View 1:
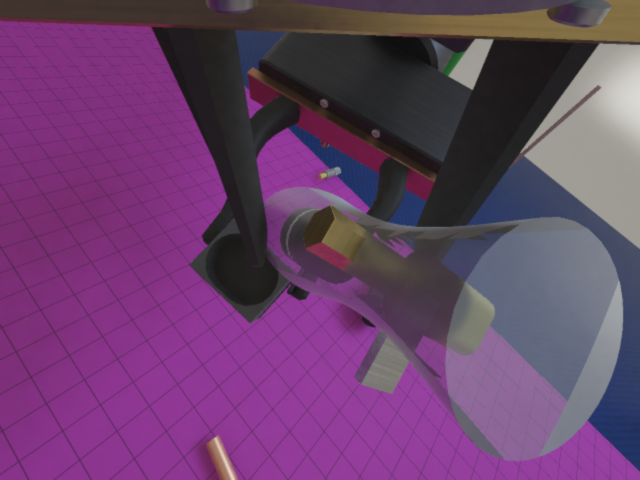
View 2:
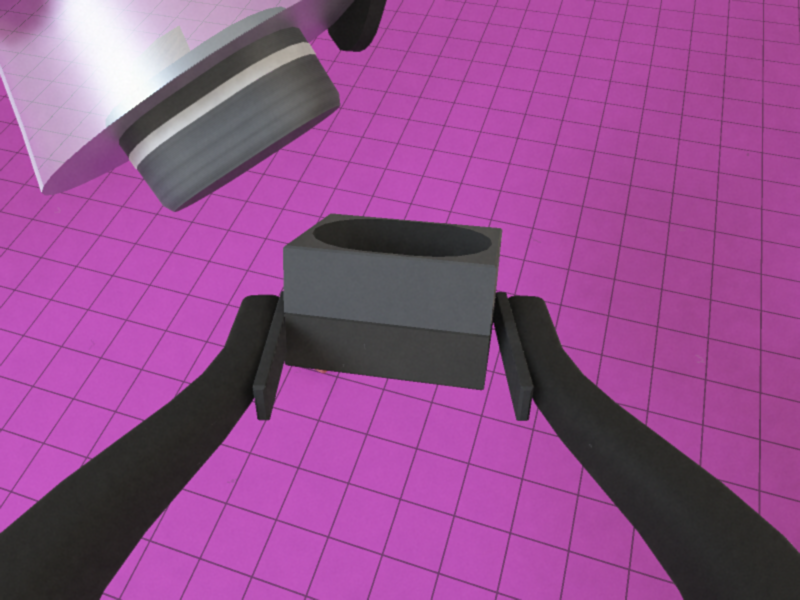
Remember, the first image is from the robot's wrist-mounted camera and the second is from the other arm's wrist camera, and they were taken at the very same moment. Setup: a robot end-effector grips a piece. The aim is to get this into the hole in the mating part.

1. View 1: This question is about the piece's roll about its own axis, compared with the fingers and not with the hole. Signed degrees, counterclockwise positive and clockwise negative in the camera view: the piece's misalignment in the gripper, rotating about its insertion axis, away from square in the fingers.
-32°
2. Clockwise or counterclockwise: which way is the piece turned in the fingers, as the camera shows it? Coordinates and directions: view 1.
clockwise
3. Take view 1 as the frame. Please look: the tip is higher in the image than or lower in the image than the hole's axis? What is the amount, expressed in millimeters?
higher, 10 mm
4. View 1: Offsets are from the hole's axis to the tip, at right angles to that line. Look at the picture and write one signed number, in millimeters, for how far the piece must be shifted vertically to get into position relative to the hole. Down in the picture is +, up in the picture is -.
+10 mm
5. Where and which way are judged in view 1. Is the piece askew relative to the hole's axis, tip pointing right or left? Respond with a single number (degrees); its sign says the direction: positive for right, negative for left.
-27
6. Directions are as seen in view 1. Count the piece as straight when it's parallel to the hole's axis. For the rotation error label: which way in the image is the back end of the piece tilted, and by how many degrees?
Right, 27°
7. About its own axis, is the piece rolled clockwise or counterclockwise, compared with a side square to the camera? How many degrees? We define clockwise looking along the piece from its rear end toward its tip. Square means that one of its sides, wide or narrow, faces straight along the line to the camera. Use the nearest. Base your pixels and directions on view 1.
clockwise, 6 degrees
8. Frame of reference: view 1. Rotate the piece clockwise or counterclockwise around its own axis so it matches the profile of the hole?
clockwise
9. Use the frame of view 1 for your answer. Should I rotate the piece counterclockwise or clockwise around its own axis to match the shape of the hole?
clockwise
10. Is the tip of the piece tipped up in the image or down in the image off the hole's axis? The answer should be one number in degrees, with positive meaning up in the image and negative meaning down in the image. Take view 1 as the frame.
20
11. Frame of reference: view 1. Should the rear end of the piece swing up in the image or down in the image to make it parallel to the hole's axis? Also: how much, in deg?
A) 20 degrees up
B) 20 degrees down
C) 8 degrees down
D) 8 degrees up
A
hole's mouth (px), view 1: (241, 268)
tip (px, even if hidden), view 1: (314, 240)
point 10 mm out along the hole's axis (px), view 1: (235, 267)
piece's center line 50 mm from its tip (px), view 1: (403, 282)
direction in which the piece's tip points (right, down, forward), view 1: [-0.46, -0.21, 0.86]
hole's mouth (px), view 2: (402, 235)
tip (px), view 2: (258, 159)
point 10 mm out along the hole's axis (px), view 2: (404, 184)
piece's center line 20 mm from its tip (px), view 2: (176, 36)
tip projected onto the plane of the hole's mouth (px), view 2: (261, 269)
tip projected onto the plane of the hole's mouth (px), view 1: (314, 246)
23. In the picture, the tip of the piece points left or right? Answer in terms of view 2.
right
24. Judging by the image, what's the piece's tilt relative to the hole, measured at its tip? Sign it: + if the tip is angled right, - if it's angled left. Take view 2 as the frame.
34°
